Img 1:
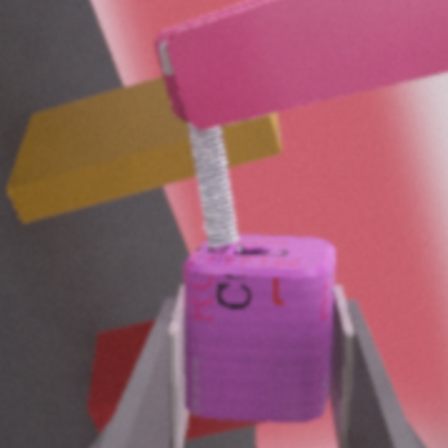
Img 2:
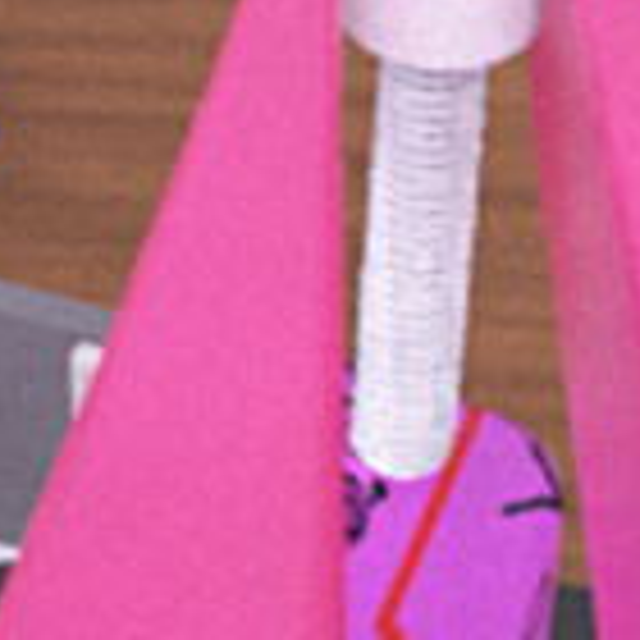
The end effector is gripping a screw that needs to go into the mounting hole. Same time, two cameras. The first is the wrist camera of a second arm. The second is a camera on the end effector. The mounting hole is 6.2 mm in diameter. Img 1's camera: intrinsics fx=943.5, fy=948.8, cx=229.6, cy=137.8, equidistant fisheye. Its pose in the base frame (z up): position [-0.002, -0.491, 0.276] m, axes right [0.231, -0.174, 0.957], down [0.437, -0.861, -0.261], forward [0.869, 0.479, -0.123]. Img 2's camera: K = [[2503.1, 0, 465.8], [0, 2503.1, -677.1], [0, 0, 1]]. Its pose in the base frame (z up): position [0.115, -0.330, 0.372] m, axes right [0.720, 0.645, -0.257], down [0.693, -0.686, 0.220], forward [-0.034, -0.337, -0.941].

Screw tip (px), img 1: [222, 242]
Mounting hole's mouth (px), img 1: [249, 250]
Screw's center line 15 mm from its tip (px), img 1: [210, 160]
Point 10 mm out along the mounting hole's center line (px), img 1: [249, 194]
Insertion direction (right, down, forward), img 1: [0.00, 0.99, 0.12]
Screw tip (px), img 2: [402, 440]
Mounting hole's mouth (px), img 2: [316, 503]
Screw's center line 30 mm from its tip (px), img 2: [436, 20]
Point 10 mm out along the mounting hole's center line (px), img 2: [321, 392]
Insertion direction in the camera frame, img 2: [-0.06, 0.86, 0.51]
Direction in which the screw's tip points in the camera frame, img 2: [-0.07, 0.92, 0.37]
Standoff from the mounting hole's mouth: 1 mm
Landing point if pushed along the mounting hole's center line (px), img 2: [401, 446]
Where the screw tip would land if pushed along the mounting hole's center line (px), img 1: [222, 245]

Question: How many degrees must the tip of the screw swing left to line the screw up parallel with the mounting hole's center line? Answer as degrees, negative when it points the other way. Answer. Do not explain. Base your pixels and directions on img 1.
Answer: 8.7

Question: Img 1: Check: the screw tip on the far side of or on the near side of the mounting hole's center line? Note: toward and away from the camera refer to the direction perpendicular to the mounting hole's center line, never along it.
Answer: Far side

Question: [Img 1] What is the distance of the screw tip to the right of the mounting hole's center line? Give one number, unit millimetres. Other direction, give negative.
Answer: -5

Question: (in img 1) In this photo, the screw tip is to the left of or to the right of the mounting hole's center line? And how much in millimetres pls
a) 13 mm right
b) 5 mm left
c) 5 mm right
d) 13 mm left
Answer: b
